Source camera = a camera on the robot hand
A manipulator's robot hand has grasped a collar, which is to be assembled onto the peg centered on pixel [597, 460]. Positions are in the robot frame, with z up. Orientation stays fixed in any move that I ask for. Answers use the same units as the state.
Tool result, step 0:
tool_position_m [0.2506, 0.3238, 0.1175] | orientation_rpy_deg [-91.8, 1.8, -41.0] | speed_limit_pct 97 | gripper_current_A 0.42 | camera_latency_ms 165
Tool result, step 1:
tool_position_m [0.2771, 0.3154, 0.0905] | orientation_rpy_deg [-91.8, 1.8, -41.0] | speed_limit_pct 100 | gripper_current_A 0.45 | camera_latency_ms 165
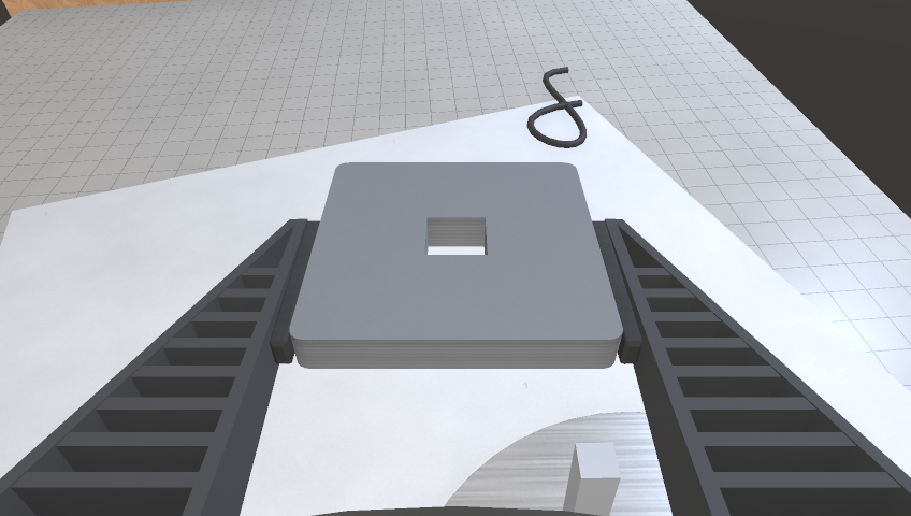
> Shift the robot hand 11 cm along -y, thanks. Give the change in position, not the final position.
[0.0000, -0.1100, 0.0000]
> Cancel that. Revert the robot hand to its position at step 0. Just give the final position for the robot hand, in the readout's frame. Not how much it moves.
[0.2506, 0.3238, 0.1175]
